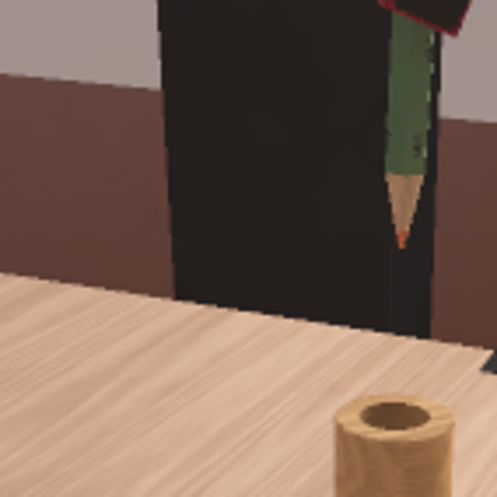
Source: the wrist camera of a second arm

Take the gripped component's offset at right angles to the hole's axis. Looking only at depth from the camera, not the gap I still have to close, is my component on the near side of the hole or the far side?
It's on the near side.
